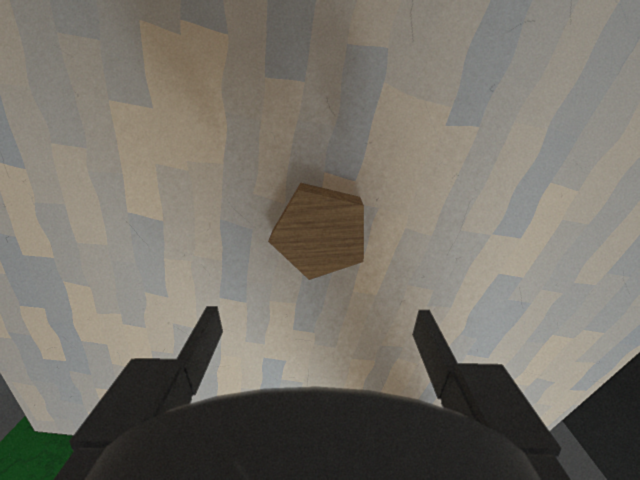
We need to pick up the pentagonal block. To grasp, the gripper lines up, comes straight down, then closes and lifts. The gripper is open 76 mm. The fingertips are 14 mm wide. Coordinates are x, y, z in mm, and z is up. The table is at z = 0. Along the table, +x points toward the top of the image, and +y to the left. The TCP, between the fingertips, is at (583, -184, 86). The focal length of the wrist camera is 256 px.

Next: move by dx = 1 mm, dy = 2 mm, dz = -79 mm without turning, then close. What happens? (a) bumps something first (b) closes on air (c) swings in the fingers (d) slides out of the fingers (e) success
e

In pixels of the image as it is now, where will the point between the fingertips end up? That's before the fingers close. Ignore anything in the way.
(316, 231)

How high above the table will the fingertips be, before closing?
7 mm
